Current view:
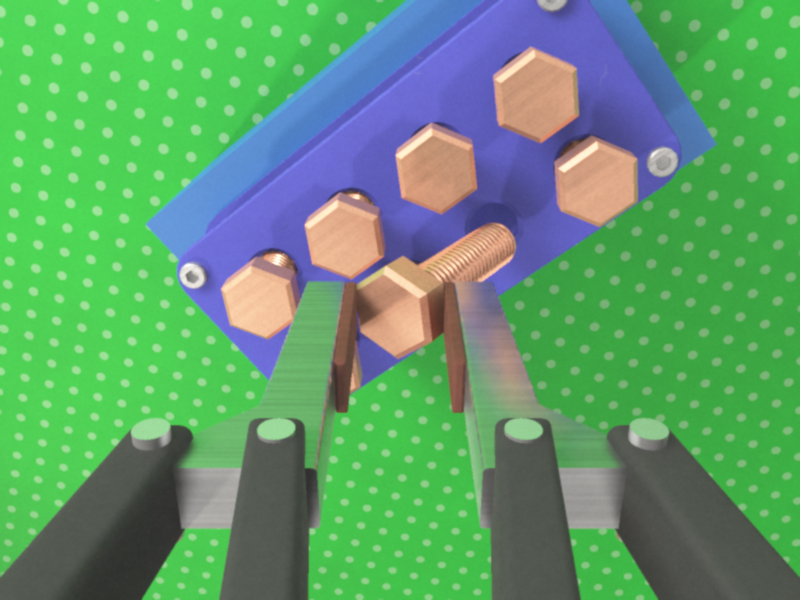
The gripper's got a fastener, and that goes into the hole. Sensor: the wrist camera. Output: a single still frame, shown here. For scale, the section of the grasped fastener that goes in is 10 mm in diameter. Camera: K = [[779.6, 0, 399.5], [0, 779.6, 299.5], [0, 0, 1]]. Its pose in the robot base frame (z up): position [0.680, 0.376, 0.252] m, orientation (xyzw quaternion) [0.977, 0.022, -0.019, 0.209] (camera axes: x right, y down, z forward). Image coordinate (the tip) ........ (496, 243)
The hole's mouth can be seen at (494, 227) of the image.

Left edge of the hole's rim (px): (470, 232)
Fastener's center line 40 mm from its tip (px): (400, 308)
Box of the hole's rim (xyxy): [469, 204, 518, 250]
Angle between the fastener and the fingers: 32°
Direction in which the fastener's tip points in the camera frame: [0.53, -0.35, 0.77]
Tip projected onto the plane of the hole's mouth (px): (493, 230)

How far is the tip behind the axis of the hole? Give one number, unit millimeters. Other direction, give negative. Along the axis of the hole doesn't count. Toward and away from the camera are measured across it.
1

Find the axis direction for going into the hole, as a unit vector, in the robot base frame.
[0.00, 0.00, -1.00]

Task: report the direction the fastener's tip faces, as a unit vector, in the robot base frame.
[0.49, 0.02, -0.87]

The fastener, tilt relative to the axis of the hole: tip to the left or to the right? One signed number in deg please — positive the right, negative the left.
29

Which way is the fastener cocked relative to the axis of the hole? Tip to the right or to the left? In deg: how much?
Right, 29°
